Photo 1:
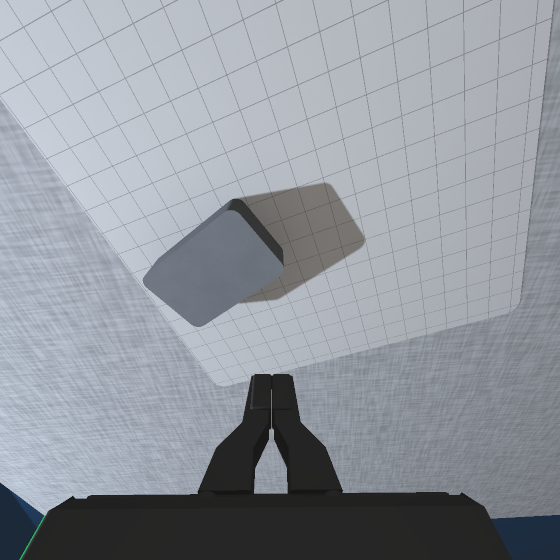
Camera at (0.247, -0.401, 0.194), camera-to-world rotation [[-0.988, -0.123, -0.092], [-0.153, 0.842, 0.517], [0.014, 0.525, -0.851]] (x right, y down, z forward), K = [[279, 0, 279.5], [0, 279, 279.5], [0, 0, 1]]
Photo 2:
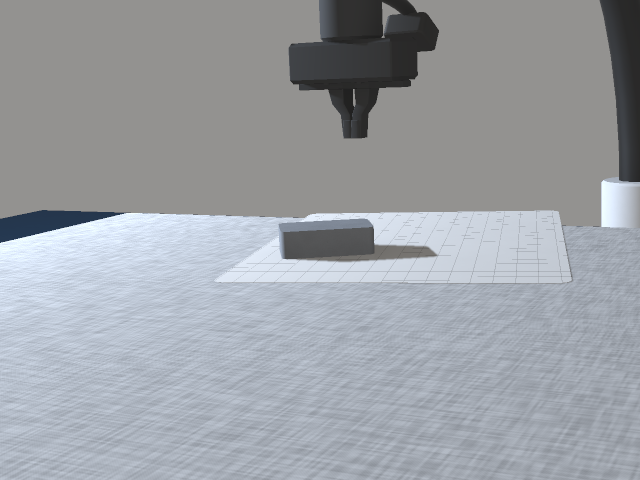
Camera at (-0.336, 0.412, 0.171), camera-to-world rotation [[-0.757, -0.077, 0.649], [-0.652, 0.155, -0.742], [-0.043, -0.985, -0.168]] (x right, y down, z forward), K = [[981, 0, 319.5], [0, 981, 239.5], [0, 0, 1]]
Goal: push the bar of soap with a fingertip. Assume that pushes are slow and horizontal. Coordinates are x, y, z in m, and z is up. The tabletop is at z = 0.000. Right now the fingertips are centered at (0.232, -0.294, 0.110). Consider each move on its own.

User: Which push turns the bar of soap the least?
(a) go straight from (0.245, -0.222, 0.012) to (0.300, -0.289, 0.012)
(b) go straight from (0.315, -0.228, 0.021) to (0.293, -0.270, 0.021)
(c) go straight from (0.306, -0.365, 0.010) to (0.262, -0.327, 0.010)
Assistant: (b)
